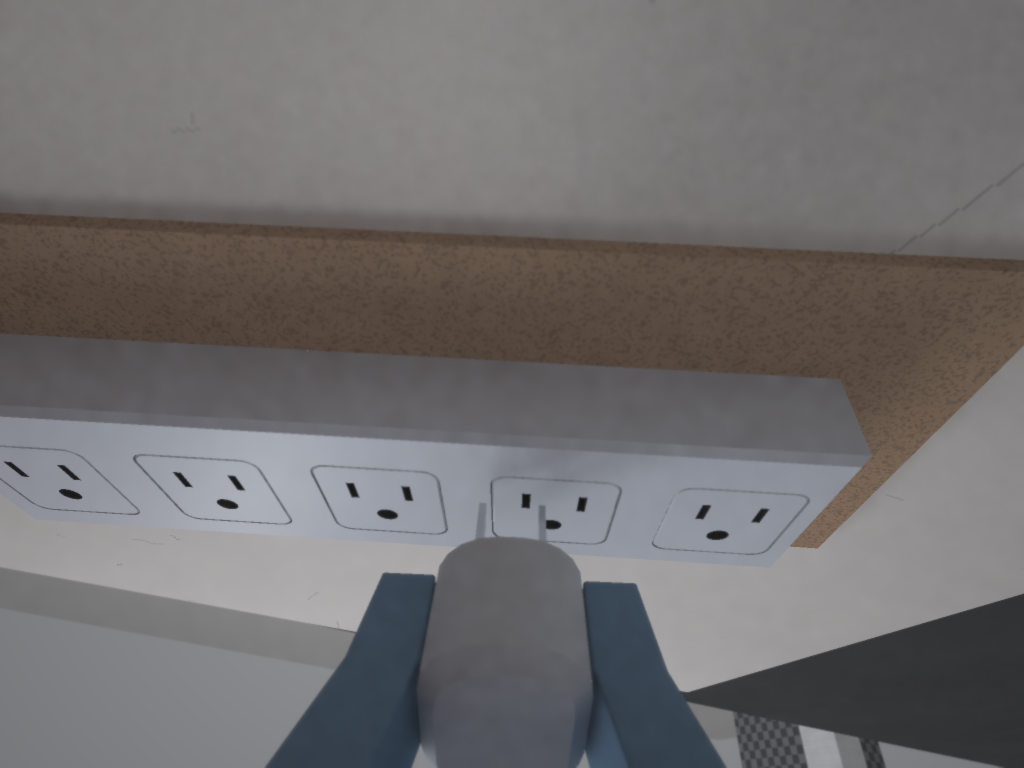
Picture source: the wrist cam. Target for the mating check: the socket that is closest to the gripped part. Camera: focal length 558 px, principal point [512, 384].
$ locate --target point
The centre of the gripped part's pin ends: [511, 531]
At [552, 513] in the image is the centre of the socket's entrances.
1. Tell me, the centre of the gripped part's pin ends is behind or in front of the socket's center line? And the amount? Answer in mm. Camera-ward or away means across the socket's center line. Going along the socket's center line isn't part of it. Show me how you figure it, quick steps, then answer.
Tip at [511, 531], socket at [552, 513]
Gap along the axis ≈ 6.7 mm
Pushed straight in, it lands at [513, 504]
Its miss has a component of 6.8 px toward the viewer
Scale that way ≈ 2.05 px/mm
Offset = 6.8 / 2.05 = 3.3 mm
Answer: In front, 3.3 mm
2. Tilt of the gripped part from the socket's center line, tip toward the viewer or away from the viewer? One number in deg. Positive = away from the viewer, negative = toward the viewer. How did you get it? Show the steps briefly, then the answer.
If it were straight, the gripped part would be seen about 65° from end-on
It's seen about 43° from end-on
Its back end leans 65 - 43 = 22° toward the viewer, so its tip points away from the viewer
Answer: 22
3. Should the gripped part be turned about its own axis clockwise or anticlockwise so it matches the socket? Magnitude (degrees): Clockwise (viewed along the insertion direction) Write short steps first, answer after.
Across its tip, its midline runs from [479, 530] to [543, 533]
Matched to the socket, that would run from [479, 530] to [543, 532]
So it's rolled about 0°
Answer: 0 degrees
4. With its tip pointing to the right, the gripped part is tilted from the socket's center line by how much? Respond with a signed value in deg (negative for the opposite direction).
-2
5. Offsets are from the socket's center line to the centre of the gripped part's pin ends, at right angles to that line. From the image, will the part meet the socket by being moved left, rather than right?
No
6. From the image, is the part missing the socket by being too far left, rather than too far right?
Yes
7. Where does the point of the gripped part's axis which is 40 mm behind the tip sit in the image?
[504, 708]
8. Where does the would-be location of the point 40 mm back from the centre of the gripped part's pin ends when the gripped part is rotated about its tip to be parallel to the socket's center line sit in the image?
[496, 742]
